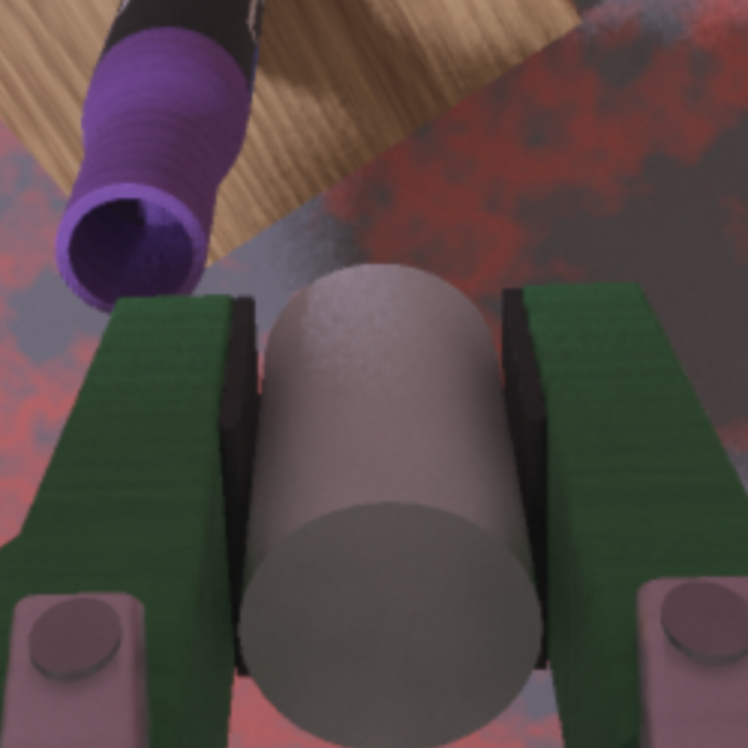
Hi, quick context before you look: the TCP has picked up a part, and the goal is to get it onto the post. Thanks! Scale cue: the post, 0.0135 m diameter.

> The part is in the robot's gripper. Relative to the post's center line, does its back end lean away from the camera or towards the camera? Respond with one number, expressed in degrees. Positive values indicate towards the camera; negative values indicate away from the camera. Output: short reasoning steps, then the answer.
If it were straight, the part would be seen about 37° from end-on
It's seen about 36° from end-on
Its back end leans 37 - 36 = 1° towards the camera, so its leading end points away from the camera
Final answer: +1
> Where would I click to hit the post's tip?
(130, 253)
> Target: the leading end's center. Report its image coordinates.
(380, 365)
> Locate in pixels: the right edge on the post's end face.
(206, 261)
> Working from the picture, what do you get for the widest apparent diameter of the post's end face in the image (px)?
153
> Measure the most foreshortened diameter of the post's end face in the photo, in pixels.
133
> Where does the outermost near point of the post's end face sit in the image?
(135, 185)
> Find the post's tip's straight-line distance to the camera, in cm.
12.9 cm
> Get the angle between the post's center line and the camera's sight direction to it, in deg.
34
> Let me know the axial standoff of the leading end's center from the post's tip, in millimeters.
14.0
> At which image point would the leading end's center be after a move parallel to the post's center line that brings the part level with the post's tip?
(375, 262)
